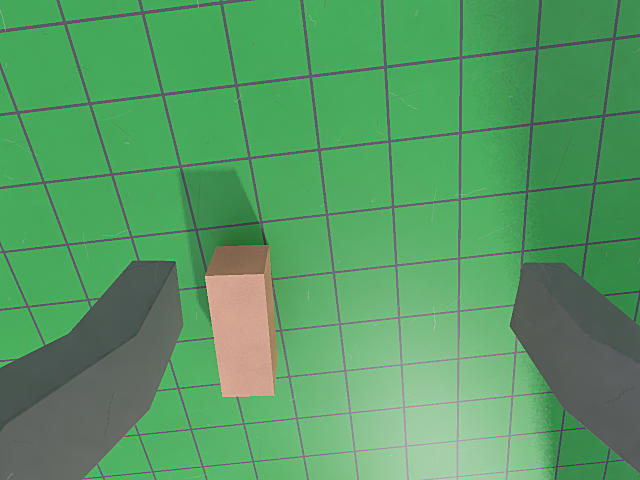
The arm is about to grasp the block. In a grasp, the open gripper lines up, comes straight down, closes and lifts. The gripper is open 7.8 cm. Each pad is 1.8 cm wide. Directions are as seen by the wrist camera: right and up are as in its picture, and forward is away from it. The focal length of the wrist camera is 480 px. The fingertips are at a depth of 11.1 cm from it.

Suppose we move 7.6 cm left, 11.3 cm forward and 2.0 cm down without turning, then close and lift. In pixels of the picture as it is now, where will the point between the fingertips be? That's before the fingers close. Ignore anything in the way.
(171, 310)

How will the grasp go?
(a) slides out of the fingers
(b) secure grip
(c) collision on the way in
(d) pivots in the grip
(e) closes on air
c
